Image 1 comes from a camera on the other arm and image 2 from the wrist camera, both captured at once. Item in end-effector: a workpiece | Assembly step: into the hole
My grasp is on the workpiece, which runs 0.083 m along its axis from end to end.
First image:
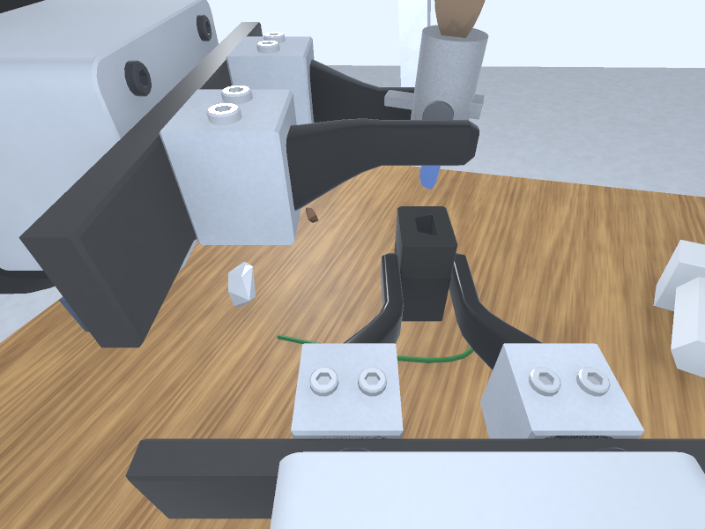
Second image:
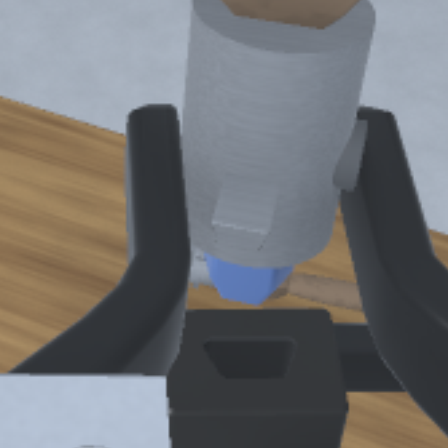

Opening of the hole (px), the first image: (425, 224)
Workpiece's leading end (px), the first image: (427, 183)
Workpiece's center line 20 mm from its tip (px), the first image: (443, 95)
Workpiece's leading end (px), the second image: (242, 292)
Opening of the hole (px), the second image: (251, 357)
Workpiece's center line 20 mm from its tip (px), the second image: (266, 121)
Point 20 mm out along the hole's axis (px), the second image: (269, 215)
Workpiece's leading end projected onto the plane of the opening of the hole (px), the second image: (234, 361)
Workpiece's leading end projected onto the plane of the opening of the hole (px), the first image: (423, 220)
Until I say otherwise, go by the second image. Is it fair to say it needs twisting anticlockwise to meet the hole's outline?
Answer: Yes
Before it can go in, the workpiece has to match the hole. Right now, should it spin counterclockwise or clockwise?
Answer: counterclockwise
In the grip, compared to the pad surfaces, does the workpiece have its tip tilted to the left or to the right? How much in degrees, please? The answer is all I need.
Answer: 0 degrees
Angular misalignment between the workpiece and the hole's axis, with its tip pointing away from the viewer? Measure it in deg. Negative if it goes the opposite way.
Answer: -3
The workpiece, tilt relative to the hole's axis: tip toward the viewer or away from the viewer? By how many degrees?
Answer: 3 degrees toward
